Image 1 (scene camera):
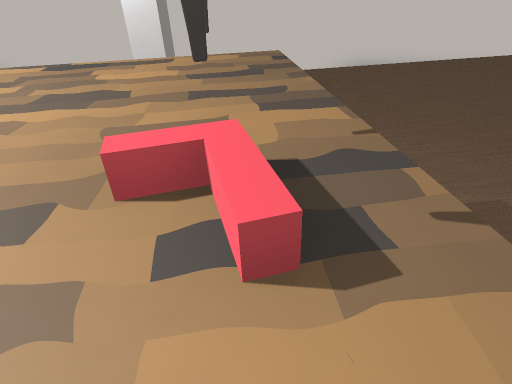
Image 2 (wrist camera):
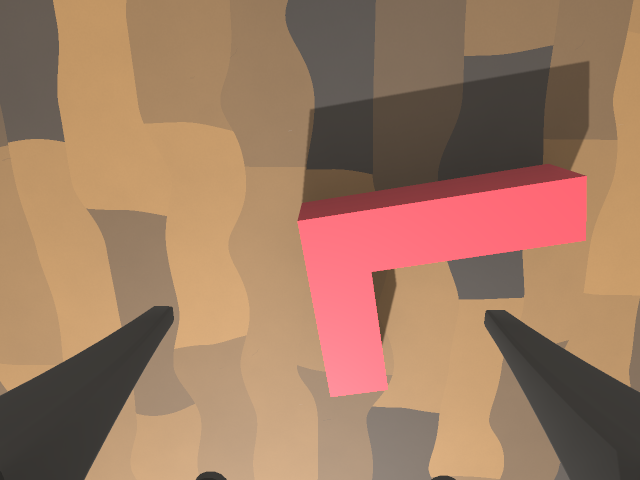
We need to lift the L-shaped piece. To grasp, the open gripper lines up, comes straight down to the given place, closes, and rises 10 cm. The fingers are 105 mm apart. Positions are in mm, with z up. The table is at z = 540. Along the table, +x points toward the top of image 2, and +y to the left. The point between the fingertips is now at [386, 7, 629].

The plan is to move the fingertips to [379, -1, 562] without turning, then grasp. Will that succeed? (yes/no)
yes

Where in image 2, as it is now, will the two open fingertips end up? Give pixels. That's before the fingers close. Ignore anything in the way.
[236, 263] and [454, 265]

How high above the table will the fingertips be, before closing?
22 mm

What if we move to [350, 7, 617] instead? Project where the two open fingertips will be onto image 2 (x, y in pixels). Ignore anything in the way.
[192, 382] and [464, 386]

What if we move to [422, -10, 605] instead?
[231, 195] and [521, 197]

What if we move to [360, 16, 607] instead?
[175, 345] and [436, 349]

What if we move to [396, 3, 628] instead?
[183, 287] and [498, 290]

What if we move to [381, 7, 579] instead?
[211, 272] and [446, 274]

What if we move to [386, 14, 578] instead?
[196, 261] and [433, 263]

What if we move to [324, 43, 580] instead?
[145, 381] and [362, 384]

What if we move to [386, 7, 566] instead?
[217, 251] and [440, 253]
